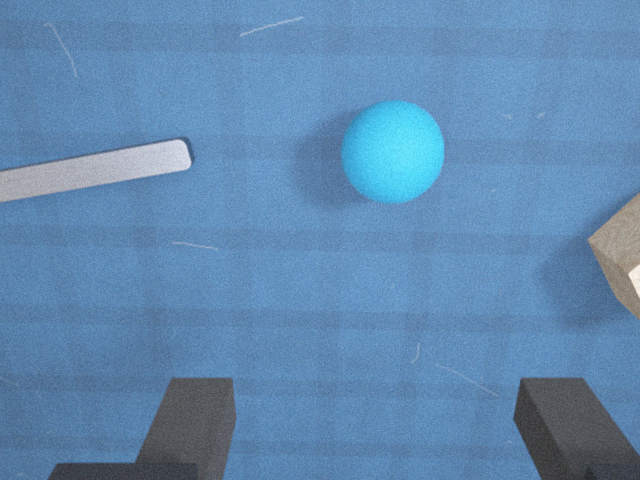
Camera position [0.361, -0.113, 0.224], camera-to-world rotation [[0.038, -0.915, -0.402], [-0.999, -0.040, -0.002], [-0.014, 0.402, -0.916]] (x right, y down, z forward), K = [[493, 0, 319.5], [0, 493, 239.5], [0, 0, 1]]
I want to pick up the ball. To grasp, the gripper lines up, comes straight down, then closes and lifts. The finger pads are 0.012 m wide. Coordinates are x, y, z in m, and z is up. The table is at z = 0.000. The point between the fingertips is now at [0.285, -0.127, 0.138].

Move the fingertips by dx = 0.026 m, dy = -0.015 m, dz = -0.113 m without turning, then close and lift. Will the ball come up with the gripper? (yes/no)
yes

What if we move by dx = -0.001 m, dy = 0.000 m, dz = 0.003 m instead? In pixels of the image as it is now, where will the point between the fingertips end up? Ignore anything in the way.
[375, 411]

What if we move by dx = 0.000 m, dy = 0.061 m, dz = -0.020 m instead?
[131, 332]

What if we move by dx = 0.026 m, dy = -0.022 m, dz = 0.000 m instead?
[496, 300]

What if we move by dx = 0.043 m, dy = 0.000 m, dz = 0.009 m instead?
[400, 237]

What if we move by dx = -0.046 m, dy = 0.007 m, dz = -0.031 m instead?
[333, 443]

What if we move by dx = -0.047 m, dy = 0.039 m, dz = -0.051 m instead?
[241, 395]

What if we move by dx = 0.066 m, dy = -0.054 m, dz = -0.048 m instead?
[589, 74]
